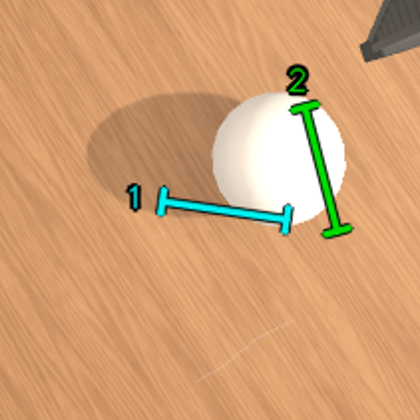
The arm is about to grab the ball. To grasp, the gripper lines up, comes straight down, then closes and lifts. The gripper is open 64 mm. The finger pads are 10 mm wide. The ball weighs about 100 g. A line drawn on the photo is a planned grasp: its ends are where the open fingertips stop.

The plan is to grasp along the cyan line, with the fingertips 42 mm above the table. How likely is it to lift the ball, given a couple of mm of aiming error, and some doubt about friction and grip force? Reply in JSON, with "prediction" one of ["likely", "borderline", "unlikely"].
{"prediction": "unlikely"}
